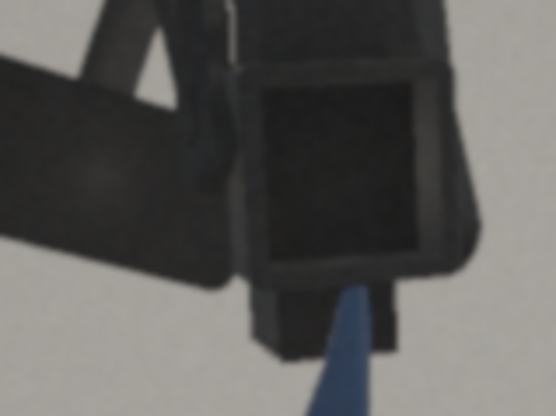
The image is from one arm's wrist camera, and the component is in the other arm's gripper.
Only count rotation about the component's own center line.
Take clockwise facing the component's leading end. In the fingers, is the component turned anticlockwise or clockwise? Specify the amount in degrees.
Anticlockwise, 20°
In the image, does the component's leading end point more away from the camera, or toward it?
Toward
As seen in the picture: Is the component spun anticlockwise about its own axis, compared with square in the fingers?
Yes
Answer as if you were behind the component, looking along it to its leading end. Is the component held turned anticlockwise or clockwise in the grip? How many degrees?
Clockwise, 20°
